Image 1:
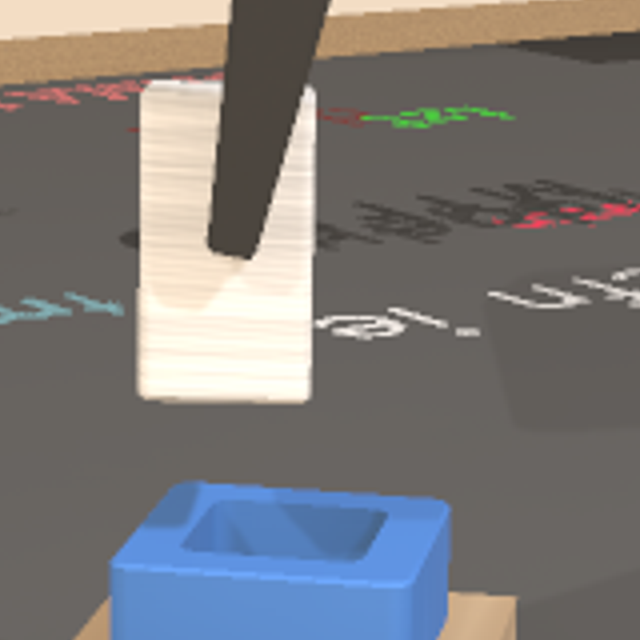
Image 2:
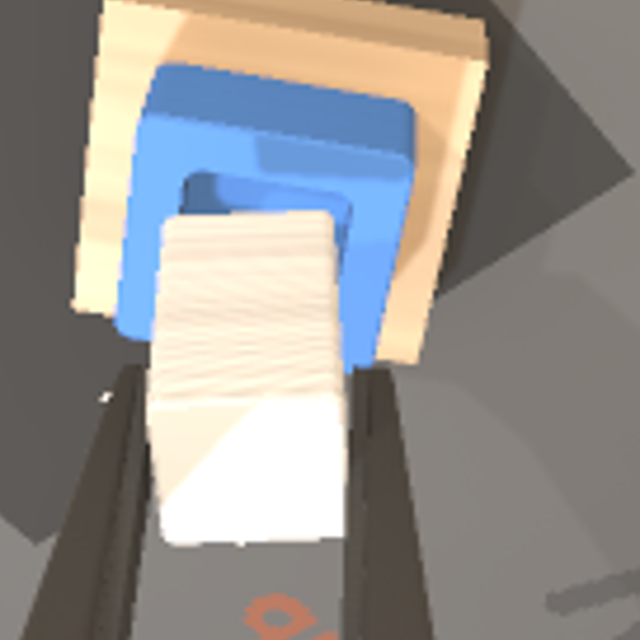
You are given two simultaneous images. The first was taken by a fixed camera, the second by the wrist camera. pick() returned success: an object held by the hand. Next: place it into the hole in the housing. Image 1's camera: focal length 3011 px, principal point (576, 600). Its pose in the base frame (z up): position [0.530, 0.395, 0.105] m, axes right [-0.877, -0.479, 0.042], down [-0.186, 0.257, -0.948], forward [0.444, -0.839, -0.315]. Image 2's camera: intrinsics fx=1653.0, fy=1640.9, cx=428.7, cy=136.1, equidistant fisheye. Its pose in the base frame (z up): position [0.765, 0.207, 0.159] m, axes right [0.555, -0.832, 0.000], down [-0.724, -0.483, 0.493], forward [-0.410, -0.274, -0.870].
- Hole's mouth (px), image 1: (286, 529)
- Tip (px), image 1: (226, 388)
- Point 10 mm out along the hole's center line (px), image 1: (287, 426)
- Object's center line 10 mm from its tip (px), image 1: (227, 280)
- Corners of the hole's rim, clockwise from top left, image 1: (216, 498), (391, 510), (361, 563), (176, 550)
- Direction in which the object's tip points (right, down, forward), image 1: [-0.04, 0.97, 0.24]
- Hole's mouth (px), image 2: (258, 252)
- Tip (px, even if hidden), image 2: (252, 280)
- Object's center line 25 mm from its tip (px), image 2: (250, 456)
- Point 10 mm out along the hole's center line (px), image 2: (249, 309)
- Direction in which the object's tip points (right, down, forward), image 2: [-0.08, -0.49, 0.87]
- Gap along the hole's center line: 13.2 mm
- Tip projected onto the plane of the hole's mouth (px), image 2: (264, 204)
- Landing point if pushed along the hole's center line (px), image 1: (225, 526)
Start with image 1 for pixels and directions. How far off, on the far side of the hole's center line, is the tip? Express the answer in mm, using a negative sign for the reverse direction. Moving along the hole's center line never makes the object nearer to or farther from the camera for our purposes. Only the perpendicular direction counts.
0.9
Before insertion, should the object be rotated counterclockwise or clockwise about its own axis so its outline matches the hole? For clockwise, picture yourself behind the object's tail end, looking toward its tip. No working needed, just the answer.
Clockwise
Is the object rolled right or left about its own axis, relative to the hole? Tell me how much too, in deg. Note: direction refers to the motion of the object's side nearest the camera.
Right, 11 degrees
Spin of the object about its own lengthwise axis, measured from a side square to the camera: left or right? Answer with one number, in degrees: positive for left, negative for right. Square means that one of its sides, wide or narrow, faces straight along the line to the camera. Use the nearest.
1
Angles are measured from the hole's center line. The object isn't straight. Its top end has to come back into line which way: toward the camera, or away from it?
toward
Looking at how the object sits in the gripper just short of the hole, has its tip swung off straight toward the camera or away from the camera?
Its tip has swung 5° toward the camera.
